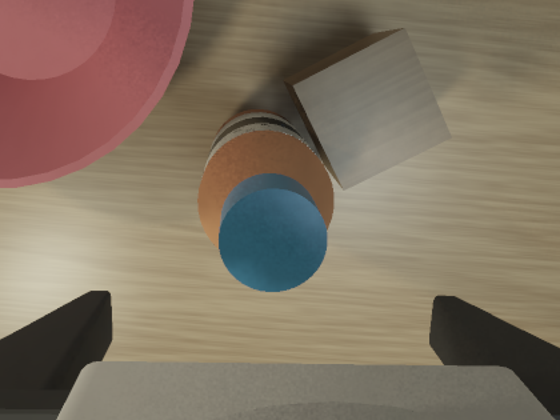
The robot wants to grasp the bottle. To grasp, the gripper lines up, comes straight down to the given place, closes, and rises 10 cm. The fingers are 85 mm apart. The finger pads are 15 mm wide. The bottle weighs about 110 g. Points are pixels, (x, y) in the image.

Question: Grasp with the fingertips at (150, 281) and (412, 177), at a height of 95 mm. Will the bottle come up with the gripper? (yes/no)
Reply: yes
